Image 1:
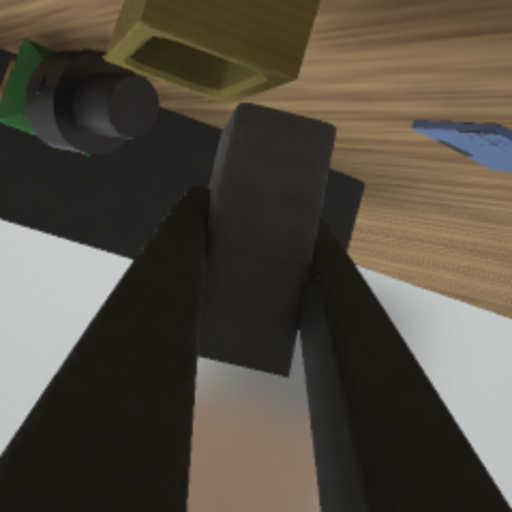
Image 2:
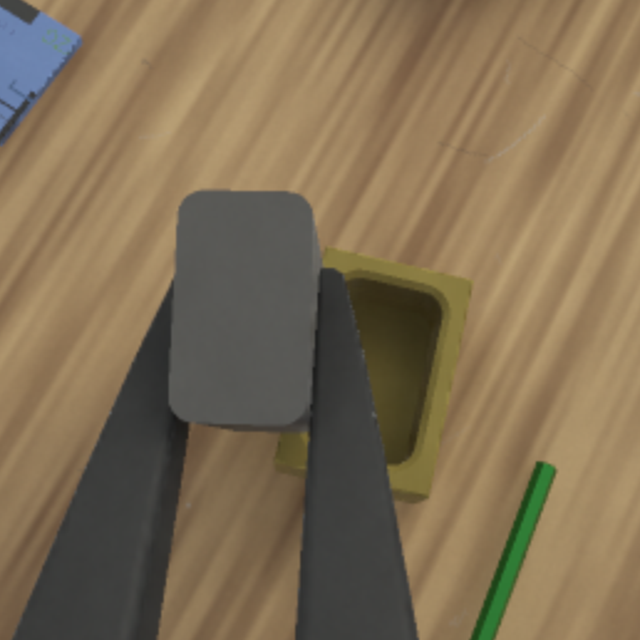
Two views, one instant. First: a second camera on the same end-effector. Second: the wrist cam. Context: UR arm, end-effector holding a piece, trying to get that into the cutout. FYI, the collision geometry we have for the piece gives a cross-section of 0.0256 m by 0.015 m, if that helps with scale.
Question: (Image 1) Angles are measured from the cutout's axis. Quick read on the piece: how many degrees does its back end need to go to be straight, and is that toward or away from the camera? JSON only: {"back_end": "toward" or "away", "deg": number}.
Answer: {"back_end": "away", "deg": 5}
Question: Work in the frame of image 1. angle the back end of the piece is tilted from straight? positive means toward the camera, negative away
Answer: +5°
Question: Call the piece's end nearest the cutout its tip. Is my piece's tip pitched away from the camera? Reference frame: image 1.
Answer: Yes.
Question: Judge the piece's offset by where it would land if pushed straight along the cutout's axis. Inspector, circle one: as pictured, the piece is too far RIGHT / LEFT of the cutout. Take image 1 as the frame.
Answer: Right
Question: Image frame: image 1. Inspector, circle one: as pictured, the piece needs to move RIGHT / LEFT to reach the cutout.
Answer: Left
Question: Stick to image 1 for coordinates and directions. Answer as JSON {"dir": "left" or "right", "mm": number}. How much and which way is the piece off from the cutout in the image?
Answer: {"dir": "right", "mm": 15.5}
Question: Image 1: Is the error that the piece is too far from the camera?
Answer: Yes
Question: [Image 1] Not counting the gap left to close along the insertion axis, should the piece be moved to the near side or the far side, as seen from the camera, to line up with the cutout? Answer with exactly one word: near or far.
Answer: near
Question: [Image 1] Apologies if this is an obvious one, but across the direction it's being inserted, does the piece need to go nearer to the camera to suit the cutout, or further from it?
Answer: nearer
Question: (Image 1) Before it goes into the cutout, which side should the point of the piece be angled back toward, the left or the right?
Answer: It should be angled back toward the right.
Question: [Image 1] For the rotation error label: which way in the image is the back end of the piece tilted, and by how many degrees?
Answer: Right, 4°
